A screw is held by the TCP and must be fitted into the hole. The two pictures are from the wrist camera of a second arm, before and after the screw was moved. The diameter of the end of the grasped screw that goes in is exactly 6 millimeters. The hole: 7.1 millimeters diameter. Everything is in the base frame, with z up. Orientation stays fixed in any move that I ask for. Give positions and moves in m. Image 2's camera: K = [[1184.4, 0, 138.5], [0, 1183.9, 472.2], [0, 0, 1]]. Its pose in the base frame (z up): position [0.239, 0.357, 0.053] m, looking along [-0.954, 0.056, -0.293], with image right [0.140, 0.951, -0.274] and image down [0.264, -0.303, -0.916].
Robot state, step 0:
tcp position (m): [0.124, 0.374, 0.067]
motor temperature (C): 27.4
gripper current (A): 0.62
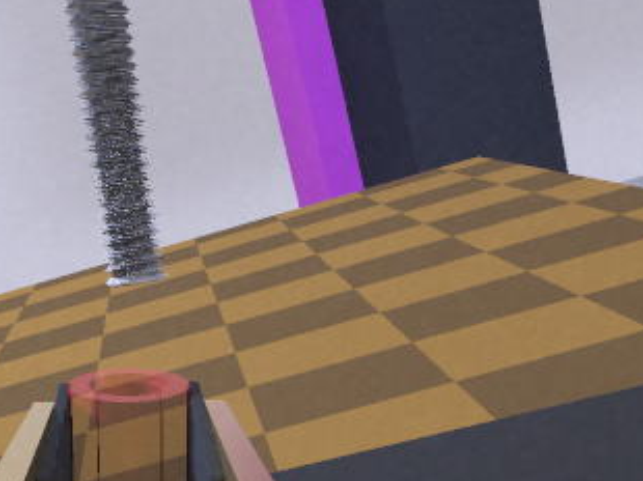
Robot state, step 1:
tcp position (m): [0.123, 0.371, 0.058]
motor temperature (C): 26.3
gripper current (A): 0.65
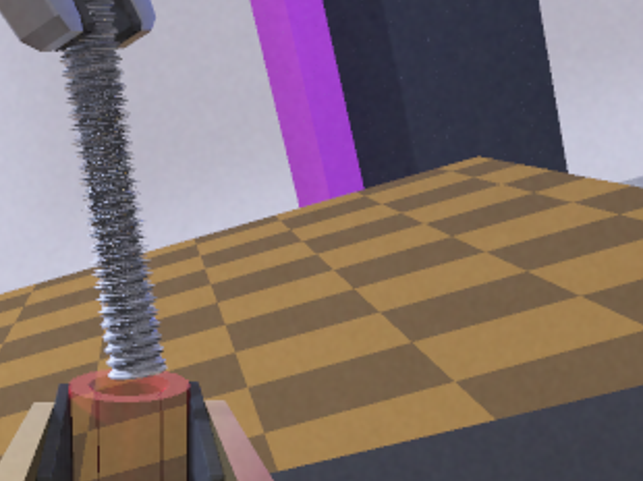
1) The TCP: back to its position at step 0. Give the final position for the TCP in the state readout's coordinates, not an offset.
[0.124, 0.374, 0.067]
